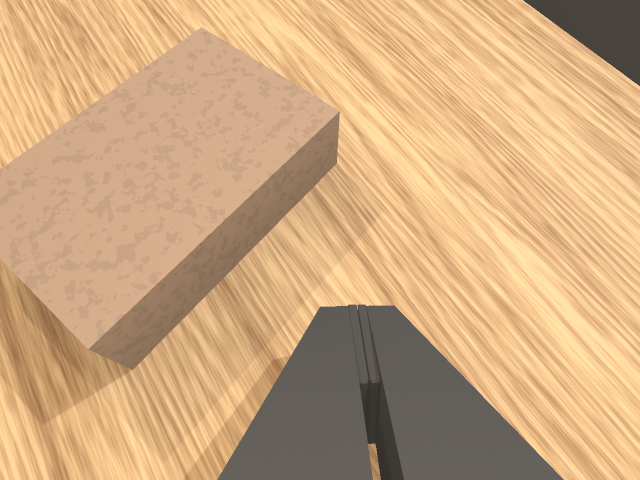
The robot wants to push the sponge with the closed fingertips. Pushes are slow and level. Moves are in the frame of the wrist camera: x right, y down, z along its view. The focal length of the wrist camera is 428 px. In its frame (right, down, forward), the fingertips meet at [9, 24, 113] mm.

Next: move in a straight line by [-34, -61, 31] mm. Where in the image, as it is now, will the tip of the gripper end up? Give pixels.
[247, 130]

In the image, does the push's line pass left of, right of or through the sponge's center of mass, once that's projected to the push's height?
Right of it

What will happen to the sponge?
It slides, and turns counterclockwise by about 25° (seen from above).

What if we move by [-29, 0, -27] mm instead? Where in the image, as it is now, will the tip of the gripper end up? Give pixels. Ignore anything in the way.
[220, 361]

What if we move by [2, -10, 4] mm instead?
[362, 293]

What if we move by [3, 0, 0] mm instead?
[365, 332]

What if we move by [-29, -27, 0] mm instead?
[246, 230]
